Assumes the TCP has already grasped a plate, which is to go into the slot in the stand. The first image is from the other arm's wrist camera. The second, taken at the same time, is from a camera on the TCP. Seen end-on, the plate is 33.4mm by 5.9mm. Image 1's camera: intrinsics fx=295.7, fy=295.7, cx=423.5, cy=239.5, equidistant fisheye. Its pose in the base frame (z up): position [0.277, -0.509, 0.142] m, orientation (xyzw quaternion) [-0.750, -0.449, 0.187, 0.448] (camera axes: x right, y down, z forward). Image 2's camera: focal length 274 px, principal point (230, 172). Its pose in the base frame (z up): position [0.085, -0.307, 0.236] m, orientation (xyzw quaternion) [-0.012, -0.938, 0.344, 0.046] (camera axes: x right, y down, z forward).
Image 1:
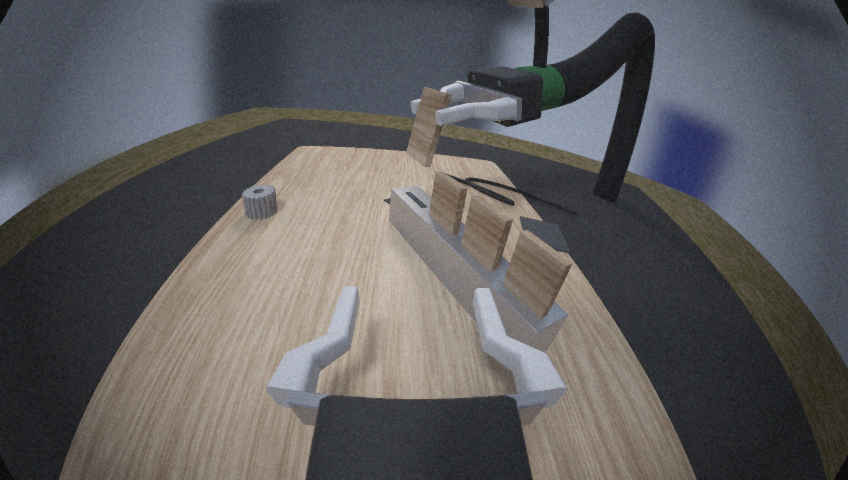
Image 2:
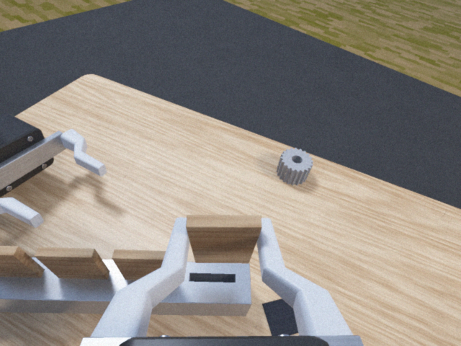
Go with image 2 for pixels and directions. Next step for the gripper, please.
Swing the plate's back end 8 degrees away from the camera, pivoting on its tip. Move the plate 5 mm left. Then guide it straight in.
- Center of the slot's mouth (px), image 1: (415, 199)
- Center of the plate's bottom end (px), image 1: (417, 159)
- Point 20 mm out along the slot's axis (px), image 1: (418, 178)
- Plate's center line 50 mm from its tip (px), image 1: (433, 103)
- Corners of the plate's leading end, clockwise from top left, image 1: (406, 153), (411, 153), (430, 167), (424, 166)
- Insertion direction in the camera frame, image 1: [-0.12, 0.84, 0.53]
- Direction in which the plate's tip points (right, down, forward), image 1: [-0.26, 0.83, 0.49]
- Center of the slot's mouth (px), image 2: (212, 277)
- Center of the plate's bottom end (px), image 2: (222, 258)
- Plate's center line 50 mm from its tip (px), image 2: (223, 230)
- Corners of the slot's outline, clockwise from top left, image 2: (189, 272), (235, 274), (235, 282), (188, 281)
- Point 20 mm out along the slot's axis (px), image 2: (213, 267)
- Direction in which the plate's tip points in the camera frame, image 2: [-0.04, 0.53, 0.84]
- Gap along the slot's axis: 35 mm
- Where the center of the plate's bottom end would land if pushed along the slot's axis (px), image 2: (219, 278)
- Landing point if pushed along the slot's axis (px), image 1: (413, 197)

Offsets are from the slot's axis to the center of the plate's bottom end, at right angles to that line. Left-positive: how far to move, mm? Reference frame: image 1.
-3 mm

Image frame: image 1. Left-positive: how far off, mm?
3 mm

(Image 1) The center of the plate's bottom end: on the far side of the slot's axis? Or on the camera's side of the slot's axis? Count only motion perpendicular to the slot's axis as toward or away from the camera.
Far side
